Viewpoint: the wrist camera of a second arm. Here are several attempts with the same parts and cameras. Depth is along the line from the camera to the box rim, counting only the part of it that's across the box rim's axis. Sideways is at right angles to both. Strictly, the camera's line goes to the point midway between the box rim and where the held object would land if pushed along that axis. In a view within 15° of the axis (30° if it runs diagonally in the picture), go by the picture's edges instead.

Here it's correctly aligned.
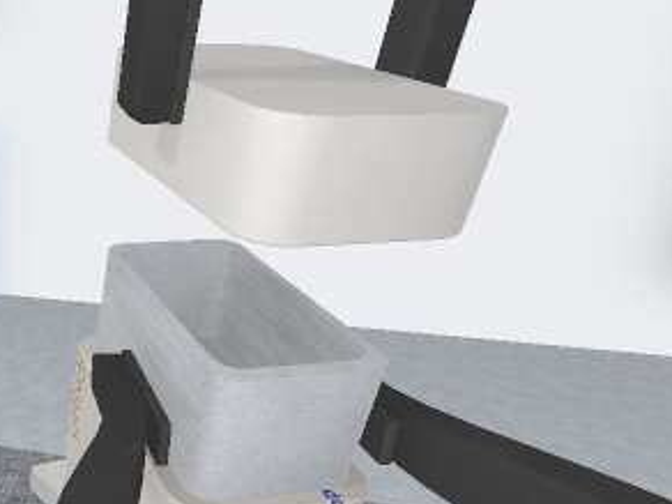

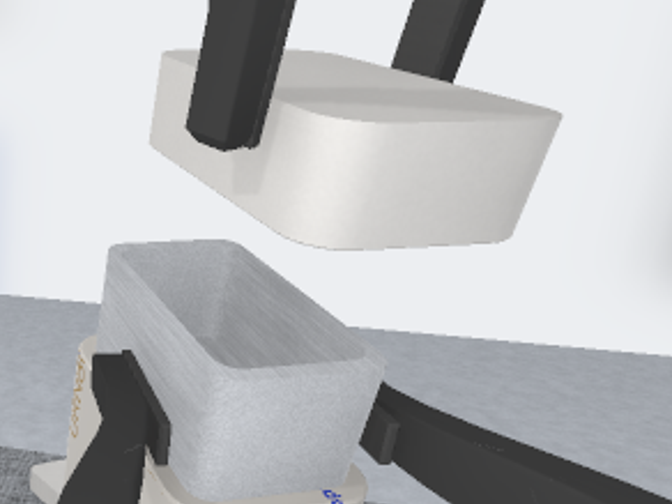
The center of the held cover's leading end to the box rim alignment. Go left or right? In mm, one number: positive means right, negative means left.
-7.3

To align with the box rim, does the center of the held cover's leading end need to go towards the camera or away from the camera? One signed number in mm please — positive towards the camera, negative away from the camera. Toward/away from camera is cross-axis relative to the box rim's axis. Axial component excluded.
4.9

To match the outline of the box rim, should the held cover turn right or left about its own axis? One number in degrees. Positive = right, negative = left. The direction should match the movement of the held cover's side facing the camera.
0.3
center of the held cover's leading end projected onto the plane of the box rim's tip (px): [271, 294]

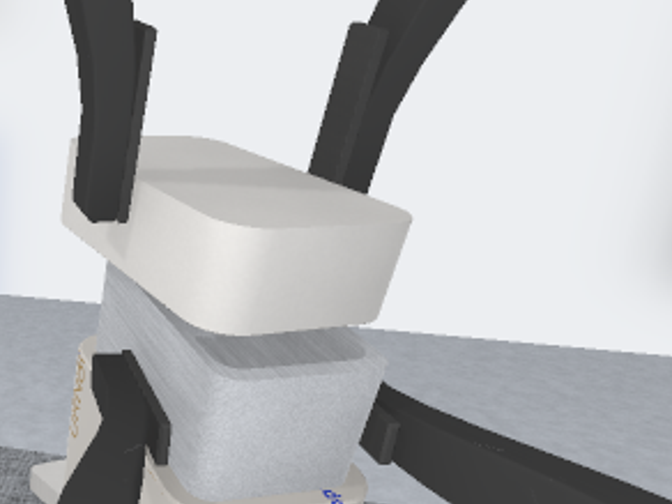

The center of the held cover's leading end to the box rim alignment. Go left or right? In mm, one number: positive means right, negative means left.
6.8

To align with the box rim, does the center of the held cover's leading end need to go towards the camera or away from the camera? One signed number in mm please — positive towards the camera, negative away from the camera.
3.8

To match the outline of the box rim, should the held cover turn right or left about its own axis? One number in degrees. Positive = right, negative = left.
-7.0
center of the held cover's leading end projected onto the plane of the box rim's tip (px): [193, 282]

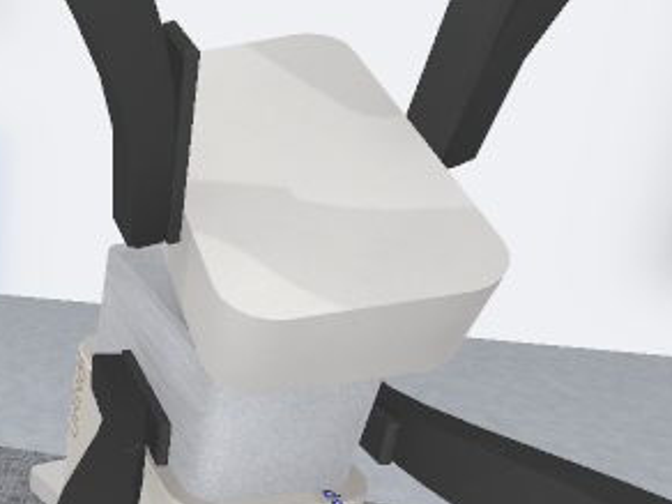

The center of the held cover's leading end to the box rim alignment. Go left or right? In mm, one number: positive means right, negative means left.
-4.6

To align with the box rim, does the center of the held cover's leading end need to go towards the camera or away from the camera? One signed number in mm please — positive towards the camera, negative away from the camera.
-6.9

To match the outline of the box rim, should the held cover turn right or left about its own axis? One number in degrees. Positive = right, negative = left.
7.3
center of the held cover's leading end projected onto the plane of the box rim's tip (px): [251, 317]

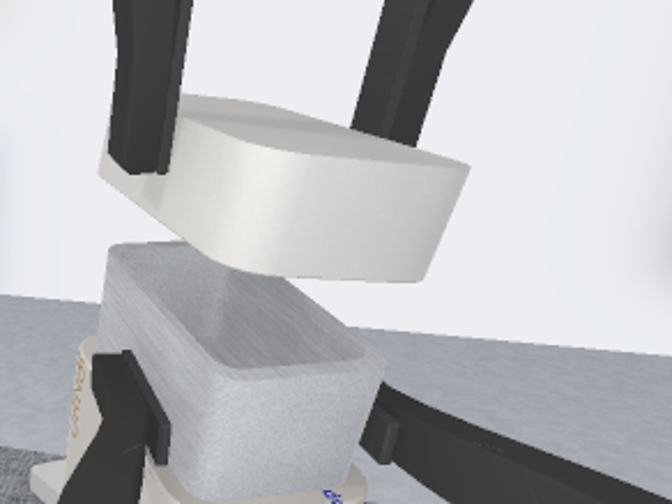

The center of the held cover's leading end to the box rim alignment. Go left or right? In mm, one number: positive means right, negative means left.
1.8

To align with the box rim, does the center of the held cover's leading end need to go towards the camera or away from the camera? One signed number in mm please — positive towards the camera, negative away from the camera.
2.6

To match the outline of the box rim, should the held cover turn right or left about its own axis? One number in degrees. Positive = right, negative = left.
0.0
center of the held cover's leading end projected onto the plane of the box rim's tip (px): [220, 289]

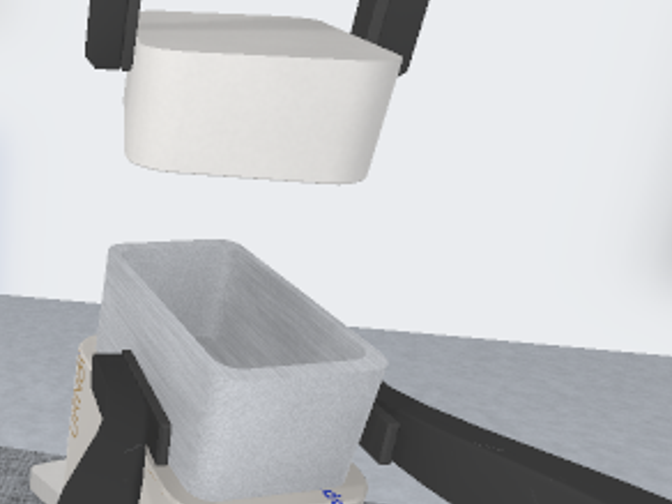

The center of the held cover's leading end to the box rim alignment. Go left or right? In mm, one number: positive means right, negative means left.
7.0

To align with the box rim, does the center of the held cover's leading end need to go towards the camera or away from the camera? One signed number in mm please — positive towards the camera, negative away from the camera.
11.7

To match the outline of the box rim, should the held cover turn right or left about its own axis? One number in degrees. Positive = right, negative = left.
20.5
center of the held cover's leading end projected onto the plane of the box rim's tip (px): [196, 266]

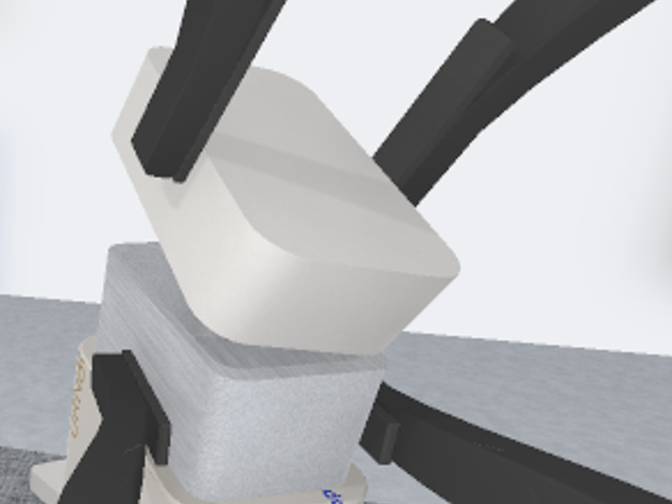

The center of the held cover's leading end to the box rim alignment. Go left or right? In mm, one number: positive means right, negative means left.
1.7

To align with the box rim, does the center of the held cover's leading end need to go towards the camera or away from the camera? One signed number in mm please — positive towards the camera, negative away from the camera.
2.1

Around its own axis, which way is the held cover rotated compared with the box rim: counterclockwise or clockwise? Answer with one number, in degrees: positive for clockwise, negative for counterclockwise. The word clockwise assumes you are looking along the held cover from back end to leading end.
0.7
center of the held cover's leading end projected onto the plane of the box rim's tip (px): [220, 290]

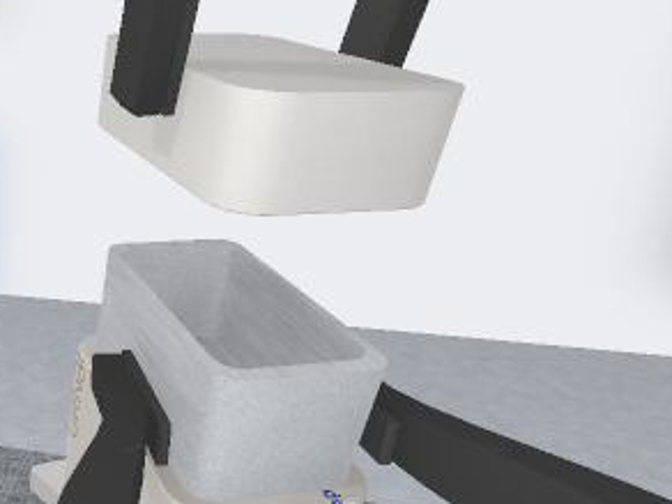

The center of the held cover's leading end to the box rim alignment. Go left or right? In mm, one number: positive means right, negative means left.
3.9

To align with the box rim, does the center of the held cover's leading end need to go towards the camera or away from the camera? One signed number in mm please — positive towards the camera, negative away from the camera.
8.6

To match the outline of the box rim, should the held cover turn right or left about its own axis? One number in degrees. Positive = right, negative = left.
-0.4
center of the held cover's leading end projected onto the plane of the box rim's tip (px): [211, 275]
